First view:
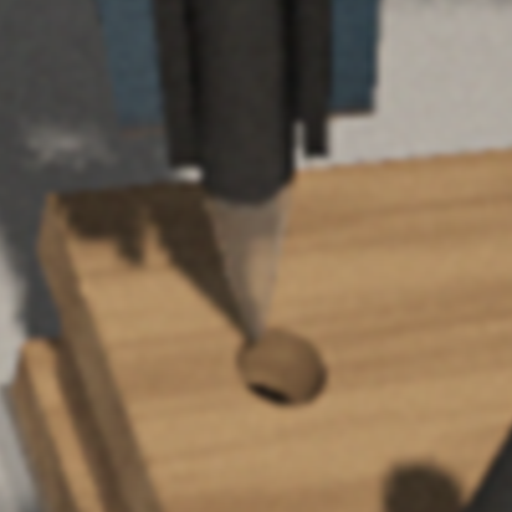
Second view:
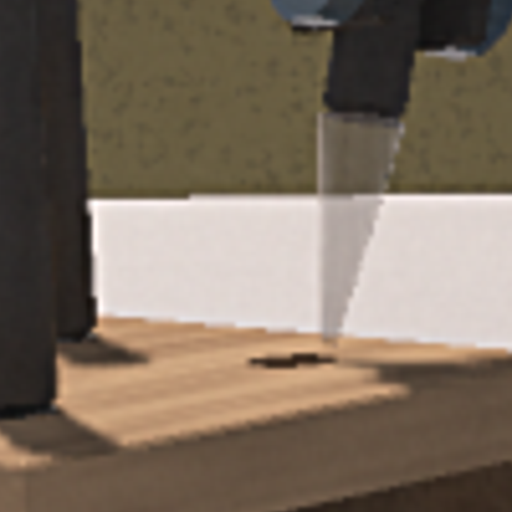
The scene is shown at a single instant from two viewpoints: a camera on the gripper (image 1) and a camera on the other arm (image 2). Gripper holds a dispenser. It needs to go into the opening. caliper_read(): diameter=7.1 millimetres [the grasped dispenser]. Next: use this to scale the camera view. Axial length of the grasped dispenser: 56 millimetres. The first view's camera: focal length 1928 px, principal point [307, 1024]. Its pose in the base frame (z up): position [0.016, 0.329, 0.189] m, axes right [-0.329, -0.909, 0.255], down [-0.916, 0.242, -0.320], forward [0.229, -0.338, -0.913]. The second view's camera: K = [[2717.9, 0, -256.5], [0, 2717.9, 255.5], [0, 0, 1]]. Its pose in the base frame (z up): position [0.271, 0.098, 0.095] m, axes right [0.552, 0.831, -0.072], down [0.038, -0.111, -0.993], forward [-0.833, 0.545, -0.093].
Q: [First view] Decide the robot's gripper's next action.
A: Tilt the dispenser's rear end 13° to the right and 9° further from the camera, pivoting on its bottom. Move the dispenser 3.0 mm to the right and 1.1 mm nearer to the camera. Then guide it straight in.
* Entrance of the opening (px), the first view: [282, 368]
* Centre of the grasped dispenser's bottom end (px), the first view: [255, 333]
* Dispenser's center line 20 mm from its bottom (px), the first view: [247, 166]
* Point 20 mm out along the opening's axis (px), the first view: [348, 196]
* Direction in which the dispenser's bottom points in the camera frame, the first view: [0.01, 0.25, 0.97]
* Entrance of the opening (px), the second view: [291, 360]
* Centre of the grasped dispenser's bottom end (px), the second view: [327, 344]
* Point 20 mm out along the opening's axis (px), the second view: [278, 129]
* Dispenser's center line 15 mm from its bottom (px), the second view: [354, 172]
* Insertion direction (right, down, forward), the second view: [0.07, 0.99, 0.09]
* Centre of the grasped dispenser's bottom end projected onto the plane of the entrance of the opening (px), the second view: [328, 360]
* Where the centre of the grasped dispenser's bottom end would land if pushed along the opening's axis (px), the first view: [252, 343]
